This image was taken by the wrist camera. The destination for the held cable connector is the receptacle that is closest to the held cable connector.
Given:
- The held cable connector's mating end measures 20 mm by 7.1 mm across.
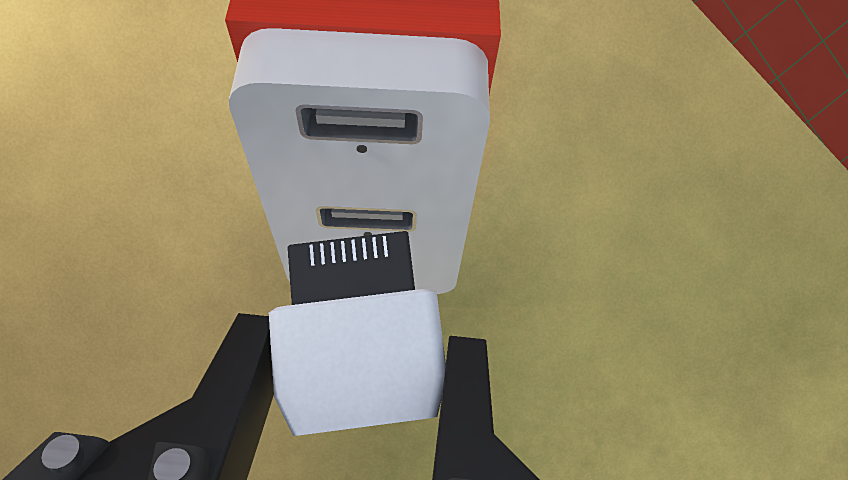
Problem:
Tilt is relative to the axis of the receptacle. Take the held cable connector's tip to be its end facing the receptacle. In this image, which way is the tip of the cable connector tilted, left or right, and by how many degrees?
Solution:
Left, 11 degrees
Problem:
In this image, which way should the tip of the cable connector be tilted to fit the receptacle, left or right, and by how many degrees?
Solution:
Right, 11 degrees
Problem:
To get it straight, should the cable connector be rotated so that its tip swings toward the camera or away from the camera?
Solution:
Away from the camera
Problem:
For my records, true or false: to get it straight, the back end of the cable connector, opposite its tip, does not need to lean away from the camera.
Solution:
True
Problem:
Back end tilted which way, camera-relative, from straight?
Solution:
Away from the camera.
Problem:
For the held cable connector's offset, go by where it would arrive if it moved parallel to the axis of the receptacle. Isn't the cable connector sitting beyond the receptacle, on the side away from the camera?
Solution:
Yes
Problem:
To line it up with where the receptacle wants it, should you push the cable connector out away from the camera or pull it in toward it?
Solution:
Pull in
